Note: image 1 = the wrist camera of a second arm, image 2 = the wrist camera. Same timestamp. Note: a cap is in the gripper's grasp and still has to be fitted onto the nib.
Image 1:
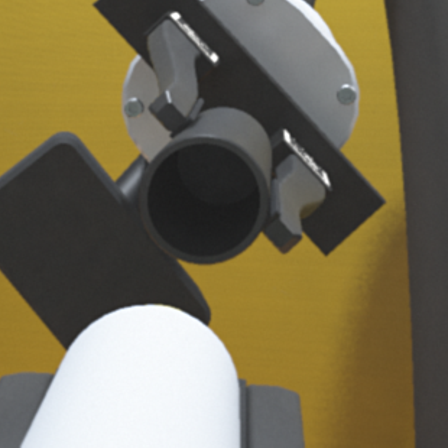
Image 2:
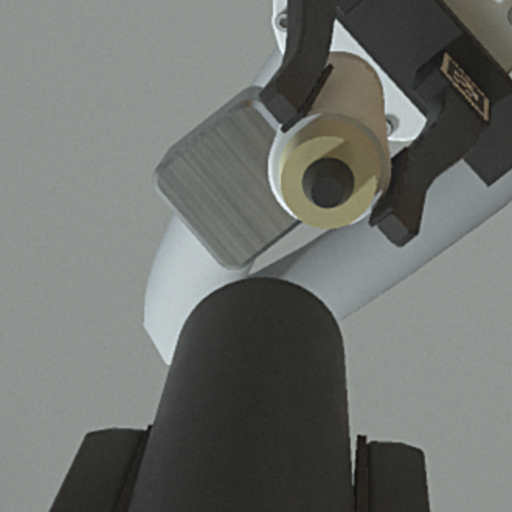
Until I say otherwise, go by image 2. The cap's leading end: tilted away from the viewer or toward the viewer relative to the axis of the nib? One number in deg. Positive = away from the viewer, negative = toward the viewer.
-1
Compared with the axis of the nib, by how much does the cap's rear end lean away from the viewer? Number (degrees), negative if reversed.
1
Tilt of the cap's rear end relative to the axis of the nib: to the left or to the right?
right
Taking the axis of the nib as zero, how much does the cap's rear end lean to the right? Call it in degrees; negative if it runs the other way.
3
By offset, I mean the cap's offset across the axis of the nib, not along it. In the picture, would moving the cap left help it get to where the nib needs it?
No
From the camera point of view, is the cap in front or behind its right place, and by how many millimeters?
Behind, 12 mm
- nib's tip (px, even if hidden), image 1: (157, 350)
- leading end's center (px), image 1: (203, 200)
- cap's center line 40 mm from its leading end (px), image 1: (220, 162)
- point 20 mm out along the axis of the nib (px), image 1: (168, 299)
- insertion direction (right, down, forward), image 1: [0.02, 0.02, -1.00]
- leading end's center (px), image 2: (260, 355)
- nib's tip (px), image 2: (327, 192)
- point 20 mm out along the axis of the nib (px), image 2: (322, 238)
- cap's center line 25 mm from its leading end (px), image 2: (247, 481)
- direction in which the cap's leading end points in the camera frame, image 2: [-0.10, -0.18, 0.98]
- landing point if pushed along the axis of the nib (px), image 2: (279, 270)
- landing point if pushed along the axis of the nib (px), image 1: (196, 246)
